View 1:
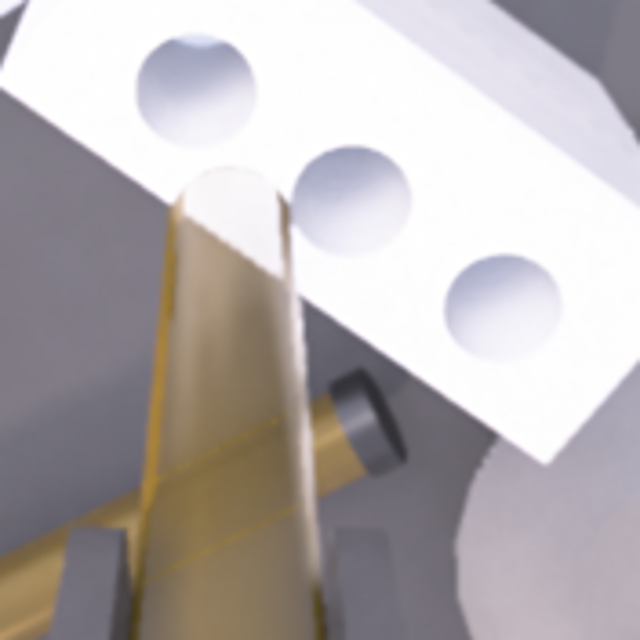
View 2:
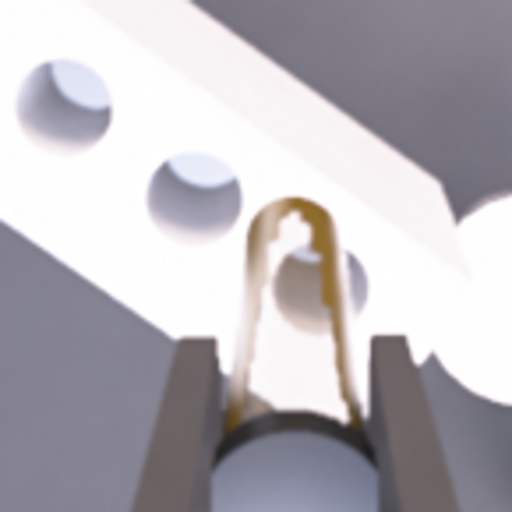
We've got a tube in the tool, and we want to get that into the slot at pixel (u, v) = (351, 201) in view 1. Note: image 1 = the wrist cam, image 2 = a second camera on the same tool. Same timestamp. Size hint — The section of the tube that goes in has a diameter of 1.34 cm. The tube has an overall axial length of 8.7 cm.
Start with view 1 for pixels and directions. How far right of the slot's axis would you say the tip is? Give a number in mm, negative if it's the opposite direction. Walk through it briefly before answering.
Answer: Tip at [230, 219], slot at [351, 201]
Gap along the axis ≈ 11.5 mm
Pushed straight in, it lands at [230, 177]
Its miss has a component of 118.9 px left
Scale that way ≈ 8.74 px/mm
Offset = 118.9 / 8.74 = 13.6 mm
=> -13.6
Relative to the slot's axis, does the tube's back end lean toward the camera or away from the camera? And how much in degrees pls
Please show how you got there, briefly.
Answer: Tip at [230, 219]
50 mm back along its center line: [228, 487]
If it were straight, that would be at [228, 487]
The difference has a component of 0.0 px away from the camera
At about 11.5 px/mm, that's 0.0 / 11.5 = 0.0 mm
Its back end leans asin(0.0 / 50) = 0° that way
=> 0°
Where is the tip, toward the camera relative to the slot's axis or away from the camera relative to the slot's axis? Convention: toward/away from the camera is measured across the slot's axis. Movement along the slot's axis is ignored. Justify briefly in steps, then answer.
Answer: View 1: tip at [230, 219], slot at [351, 201]
View 2: tip at [293, 240], slot at [194, 199]
Let g be the gap along the axis, d the offset away from view 1's camera, and s the offset to the right in view 1
s ≈ -13.6 mm
In view 1 it looks -0.2 mm out along the axis: 0.41 g + 0.91 d + 0.08 s = -0.2
In view 2 it looks 2.2 mm out along the axis: 0.25 g - 0.91 d + 0.33 s = 2.2
Solving: g = 11.5 mm, d = -4.2 mm
=> Toward
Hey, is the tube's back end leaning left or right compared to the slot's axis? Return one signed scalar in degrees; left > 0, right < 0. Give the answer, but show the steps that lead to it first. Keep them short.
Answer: Tip at [230, 219]
50 mm back along its center line: [228, 487]
If it were straight, that would be at [228, 487]
The difference has a component of 0.0 px left
At about 12.86 px/mm, that's 0.0 / 12.86 = 0.0 mm
Its back end leans asin(0.0 / 50) = 0° that way
=> 0
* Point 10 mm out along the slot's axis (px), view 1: [358, 239]
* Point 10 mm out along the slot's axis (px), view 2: [189, 217]
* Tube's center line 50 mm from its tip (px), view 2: [294, 368]
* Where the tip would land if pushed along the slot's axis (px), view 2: [293, 218]
